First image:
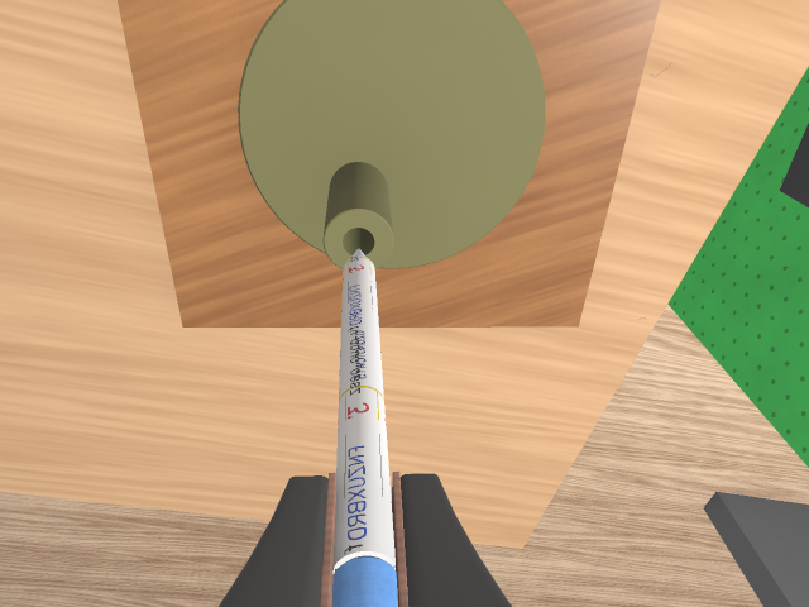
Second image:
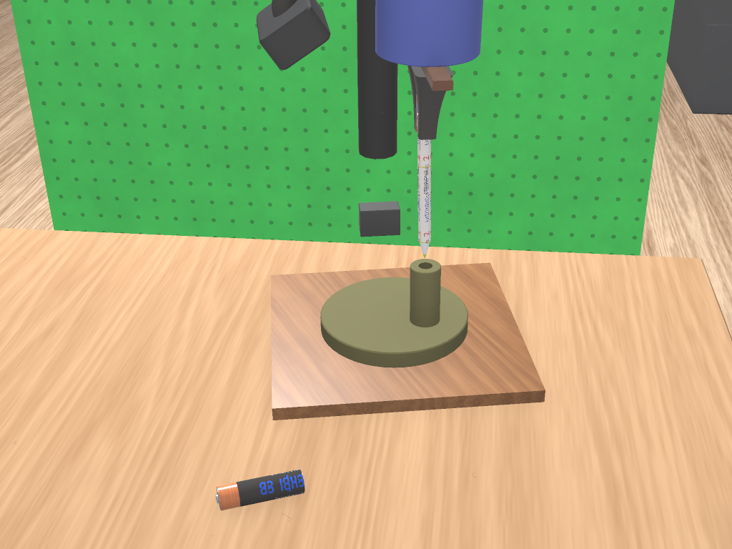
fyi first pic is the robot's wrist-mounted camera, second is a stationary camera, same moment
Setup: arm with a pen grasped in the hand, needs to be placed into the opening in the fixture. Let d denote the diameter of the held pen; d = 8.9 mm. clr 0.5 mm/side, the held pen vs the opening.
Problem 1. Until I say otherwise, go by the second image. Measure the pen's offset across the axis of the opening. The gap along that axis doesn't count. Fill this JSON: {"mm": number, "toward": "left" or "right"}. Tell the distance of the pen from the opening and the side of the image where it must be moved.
{"mm": 0.7, "toward": "right"}
